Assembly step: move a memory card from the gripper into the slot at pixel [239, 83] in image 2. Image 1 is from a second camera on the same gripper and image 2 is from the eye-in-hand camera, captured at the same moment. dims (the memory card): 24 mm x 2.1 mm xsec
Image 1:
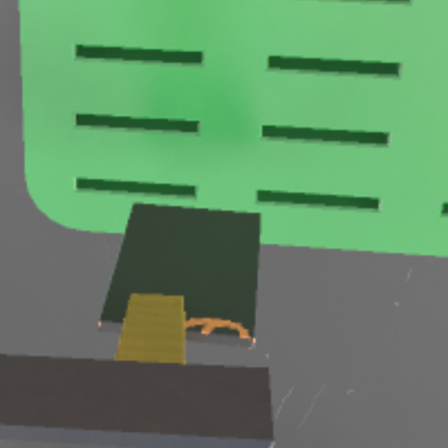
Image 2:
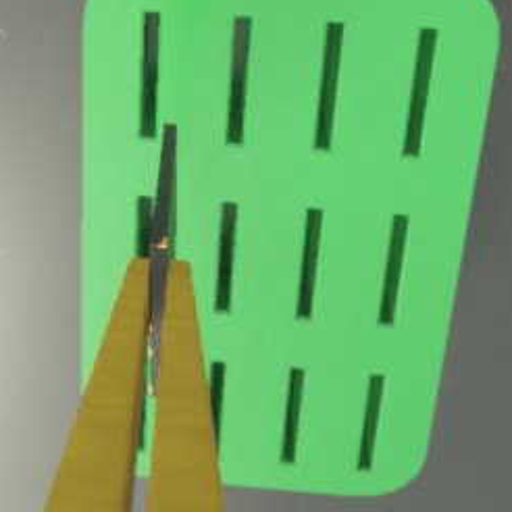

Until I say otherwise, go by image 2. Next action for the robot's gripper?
Swing the memory card's rear end 4° further from the camera, pivoting on its leading end. Roll it 2° clockwise, as seen from its rear end. Shift the memory card 10.6 mm to the right and 12.6 mm nearer to the camera. Then push it straight in.
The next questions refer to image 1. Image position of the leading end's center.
(196, 211)
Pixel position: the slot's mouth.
(136, 124)
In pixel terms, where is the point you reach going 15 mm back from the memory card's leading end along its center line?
(187, 263)
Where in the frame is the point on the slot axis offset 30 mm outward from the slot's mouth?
(119, 215)
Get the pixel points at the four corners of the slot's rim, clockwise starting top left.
(75, 114), (198, 122), (198, 134), (75, 126)
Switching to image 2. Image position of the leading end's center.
(170, 189)
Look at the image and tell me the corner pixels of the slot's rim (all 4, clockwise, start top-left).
(235, 17), (251, 18), (242, 145), (227, 144)
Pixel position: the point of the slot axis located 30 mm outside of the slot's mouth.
(240, 195)
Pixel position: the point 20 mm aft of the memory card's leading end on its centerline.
(163, 267)
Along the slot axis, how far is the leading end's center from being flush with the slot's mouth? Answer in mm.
12.9 mm
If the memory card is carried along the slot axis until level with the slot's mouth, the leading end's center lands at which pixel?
(174, 142)
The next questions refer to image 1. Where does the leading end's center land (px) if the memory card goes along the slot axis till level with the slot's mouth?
(198, 173)
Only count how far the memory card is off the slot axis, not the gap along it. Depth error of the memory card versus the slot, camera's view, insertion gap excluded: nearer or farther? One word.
farther
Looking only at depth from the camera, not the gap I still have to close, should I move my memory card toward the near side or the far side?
Toward the near side.
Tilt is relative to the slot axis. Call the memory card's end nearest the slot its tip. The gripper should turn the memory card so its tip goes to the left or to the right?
So the tip goes to the left.
